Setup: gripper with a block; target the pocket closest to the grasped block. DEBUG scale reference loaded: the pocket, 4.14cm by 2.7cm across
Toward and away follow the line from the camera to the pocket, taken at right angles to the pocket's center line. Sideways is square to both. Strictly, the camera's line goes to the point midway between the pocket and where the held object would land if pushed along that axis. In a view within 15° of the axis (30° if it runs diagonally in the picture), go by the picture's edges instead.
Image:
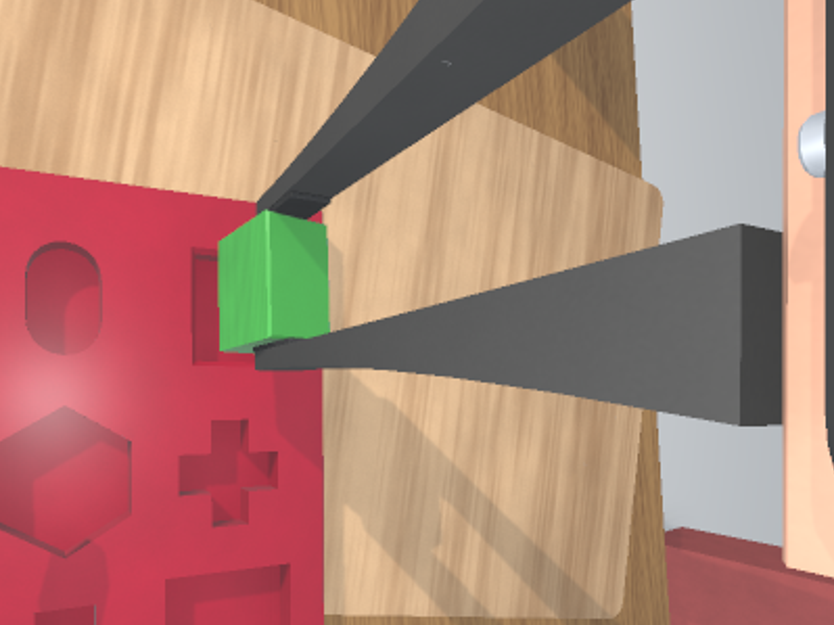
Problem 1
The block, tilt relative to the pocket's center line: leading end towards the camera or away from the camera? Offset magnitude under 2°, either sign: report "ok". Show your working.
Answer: If it were straight, the block would be seen about 25° from end-on
It's seen about 35° from end-on
Its rear end leans 35 - 25 = 10° away from the camera, so its leading end points towards the camera
Final answer: Towards
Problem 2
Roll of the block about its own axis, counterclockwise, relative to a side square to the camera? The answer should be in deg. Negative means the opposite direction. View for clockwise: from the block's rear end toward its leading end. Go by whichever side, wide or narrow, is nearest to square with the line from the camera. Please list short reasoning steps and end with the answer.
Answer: Across its leading end, its midline runs from (245, 250) to (247, 351)
Square to the camera, that would run from (227, 251) to (265, 348)
So it's rolled about 25° clockwise
Final answer: -25
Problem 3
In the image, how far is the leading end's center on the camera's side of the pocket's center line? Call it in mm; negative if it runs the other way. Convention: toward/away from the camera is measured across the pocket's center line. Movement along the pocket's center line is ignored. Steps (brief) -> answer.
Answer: Leading end at (246, 300), pocket at (229, 308)
Gap along the axis ≈ 16.3 mm
Pushed straight in, it lands at (231, 308)
Its miss has a component of 1.2 px away from the camera
Scale that way ≈ 2.36 px/mm
Offset = 1.2 / 2.36 = 0.5 mm
Final answer: -0.5
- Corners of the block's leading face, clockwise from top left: (219, 245), (271, 255), (273, 353), (220, 349)
